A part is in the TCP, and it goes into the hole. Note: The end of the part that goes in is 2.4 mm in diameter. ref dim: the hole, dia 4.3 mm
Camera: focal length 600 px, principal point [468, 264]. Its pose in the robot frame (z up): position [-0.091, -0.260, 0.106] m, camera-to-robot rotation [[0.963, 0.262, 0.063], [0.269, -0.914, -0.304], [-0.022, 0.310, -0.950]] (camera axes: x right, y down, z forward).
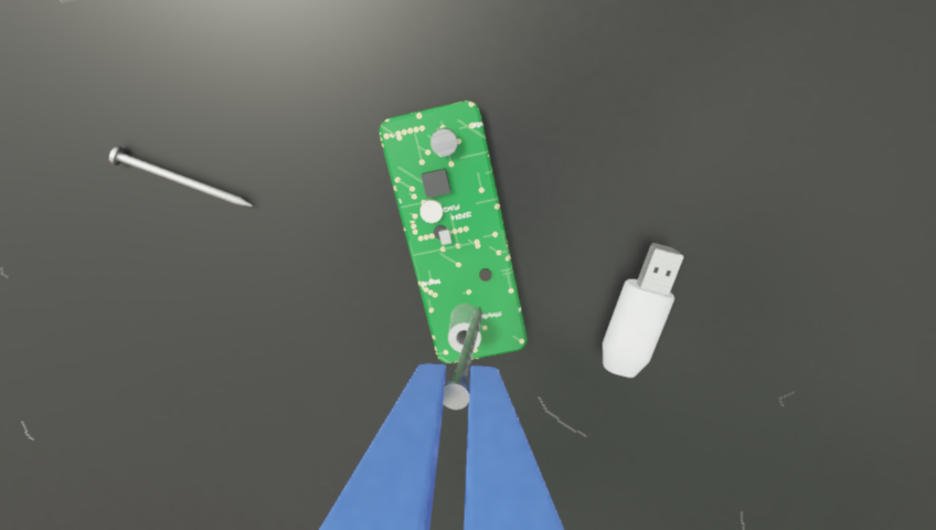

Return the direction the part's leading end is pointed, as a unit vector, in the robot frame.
[0.10, 0.08, -0.99]
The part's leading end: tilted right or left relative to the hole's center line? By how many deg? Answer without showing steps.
Right, 6°
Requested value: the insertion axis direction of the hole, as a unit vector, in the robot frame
[0.00, 0.00, -1.00]
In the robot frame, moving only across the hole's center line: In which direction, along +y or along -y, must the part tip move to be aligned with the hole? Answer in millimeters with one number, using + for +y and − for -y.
-13.9
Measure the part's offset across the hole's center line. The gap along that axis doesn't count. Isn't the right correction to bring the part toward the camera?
No
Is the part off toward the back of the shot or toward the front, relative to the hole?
Toward the front
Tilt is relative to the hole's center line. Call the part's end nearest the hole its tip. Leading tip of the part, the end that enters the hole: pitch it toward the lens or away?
Away
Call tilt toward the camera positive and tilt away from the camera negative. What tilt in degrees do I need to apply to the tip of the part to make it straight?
-3°
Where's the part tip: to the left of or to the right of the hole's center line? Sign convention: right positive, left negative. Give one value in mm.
3.5
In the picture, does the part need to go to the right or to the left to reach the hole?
It needs to go to the left.
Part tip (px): [479, 307]
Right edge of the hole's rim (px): [472, 338]
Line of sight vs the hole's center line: 25°
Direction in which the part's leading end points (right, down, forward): [0.14, -0.35, 0.93]
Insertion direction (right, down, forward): [0.02, -0.31, 0.95]
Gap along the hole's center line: 11.3 mm
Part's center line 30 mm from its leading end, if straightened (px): [479, 366]
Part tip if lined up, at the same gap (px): [463, 357]
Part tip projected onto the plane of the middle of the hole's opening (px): [479, 290]
